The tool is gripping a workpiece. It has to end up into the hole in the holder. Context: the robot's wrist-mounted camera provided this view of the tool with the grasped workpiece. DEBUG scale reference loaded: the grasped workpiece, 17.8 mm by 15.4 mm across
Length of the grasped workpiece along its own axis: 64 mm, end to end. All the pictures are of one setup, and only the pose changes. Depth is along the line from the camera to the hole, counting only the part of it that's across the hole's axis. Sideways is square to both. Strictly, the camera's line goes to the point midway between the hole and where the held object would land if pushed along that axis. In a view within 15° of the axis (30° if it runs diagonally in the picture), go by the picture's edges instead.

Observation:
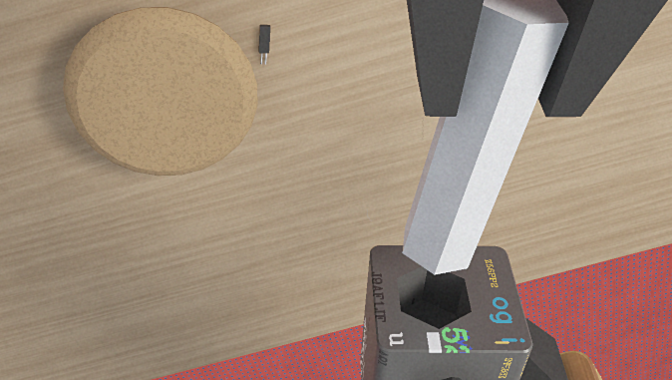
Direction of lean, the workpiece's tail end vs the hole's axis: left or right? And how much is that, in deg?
6.6° right
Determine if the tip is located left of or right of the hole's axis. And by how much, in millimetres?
1.7 mm left
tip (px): (435, 247)
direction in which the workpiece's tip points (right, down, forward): [-0.14, 0.79, 0.59]

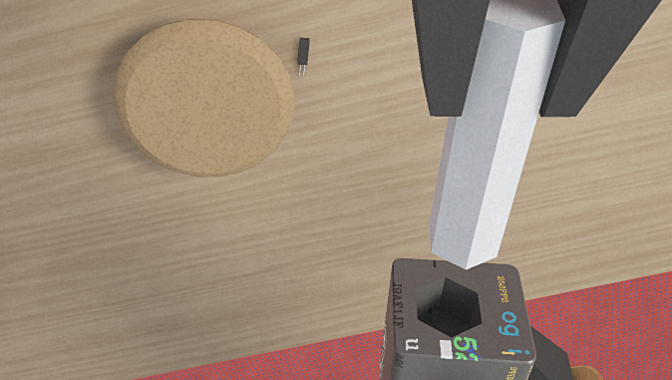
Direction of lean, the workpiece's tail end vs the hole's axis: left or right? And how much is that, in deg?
0.3° right
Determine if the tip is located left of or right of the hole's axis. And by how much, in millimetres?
0.2 mm left
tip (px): (461, 240)
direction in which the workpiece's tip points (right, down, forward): [0.00, 0.76, 0.65]

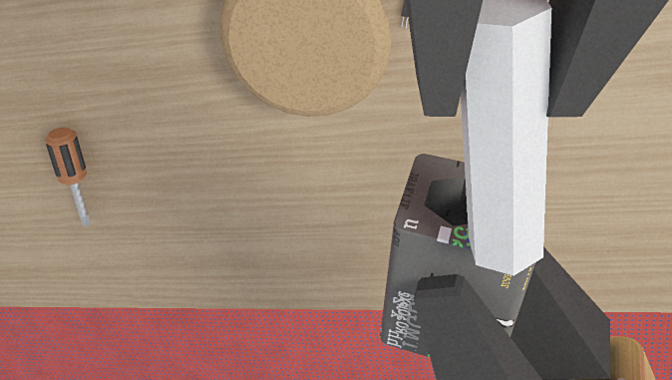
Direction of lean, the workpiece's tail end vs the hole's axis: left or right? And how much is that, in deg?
11.2° left
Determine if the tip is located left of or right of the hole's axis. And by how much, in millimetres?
13.4 mm right
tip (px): (504, 247)
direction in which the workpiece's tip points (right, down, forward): [0.18, 0.79, 0.59]

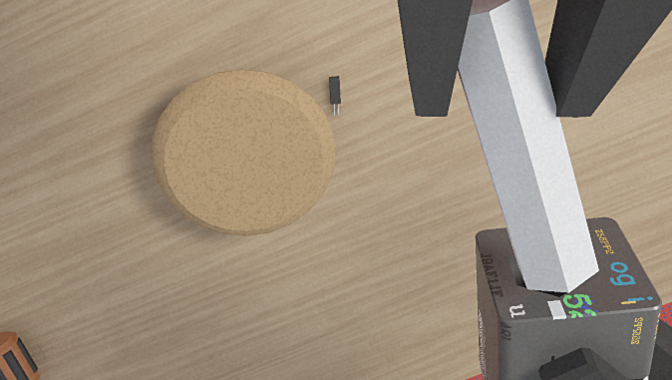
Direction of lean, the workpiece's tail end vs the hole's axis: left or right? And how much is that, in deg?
14.7° left
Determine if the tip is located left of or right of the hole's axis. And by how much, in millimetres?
2.1 mm right
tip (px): (557, 268)
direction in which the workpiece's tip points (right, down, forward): [0.36, 0.86, 0.35]

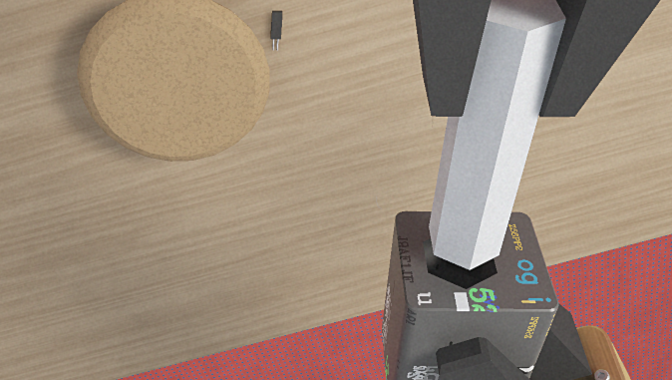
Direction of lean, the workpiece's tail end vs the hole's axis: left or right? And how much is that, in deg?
0.0°
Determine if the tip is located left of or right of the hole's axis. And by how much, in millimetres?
0.0 mm
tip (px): (463, 240)
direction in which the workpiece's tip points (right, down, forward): [0.00, 0.76, 0.65]

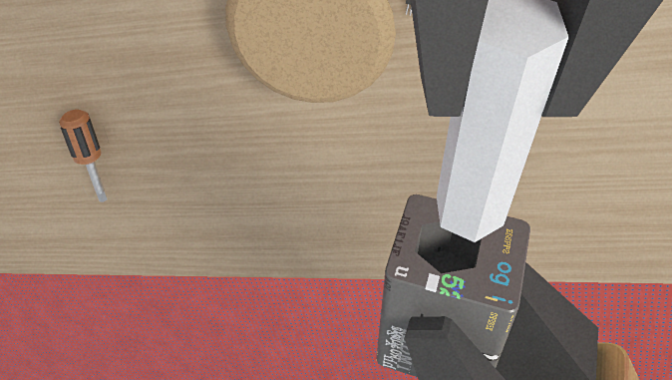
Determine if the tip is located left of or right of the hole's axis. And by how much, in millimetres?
3.4 mm right
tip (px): (469, 210)
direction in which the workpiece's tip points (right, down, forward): [0.06, 0.61, 0.79]

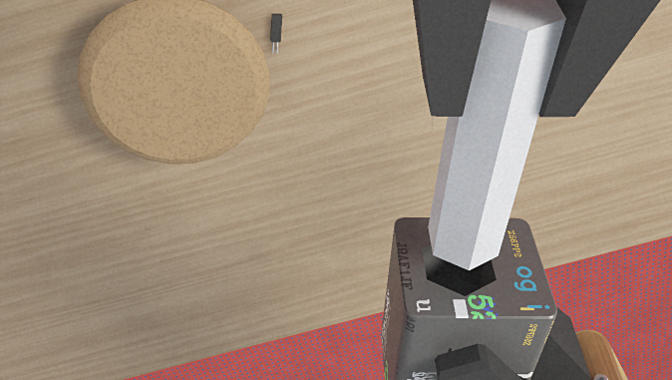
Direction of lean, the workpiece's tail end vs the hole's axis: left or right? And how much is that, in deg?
0.1° right
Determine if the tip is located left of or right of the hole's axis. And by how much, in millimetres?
0.3 mm left
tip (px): (462, 241)
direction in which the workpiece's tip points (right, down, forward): [0.00, 0.76, 0.64]

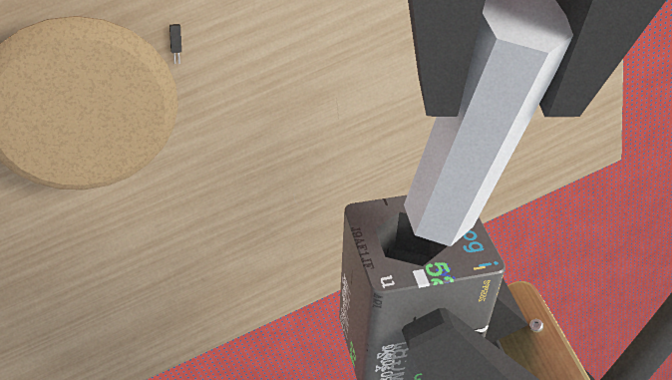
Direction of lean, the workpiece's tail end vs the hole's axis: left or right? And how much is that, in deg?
7.9° right
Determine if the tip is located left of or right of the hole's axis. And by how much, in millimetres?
6.0 mm right
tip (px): (438, 215)
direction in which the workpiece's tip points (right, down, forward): [-0.09, 0.63, 0.77]
